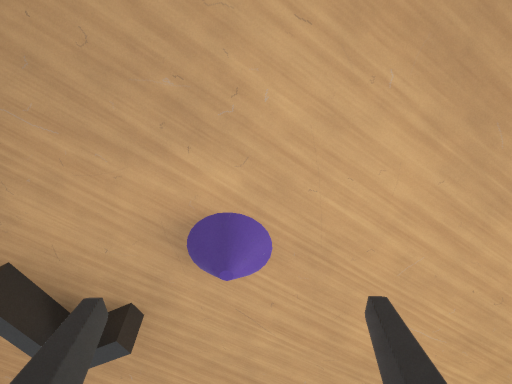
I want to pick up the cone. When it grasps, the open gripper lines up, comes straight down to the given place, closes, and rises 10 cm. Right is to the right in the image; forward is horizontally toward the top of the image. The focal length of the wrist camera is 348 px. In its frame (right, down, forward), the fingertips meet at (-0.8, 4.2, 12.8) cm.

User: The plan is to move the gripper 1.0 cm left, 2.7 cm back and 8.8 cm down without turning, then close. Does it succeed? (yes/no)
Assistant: no

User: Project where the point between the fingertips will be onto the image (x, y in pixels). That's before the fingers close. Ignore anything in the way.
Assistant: (229, 221)

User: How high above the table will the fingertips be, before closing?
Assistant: 0.7 cm

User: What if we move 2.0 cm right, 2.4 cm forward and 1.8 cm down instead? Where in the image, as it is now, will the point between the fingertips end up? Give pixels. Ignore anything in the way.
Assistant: (288, 224)

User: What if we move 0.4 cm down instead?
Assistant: (235, 296)
